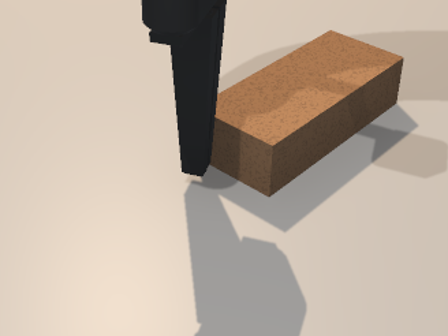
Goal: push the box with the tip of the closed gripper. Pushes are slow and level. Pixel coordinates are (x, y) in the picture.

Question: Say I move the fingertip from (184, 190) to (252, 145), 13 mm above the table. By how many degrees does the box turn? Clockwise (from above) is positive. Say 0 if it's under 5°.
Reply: 0
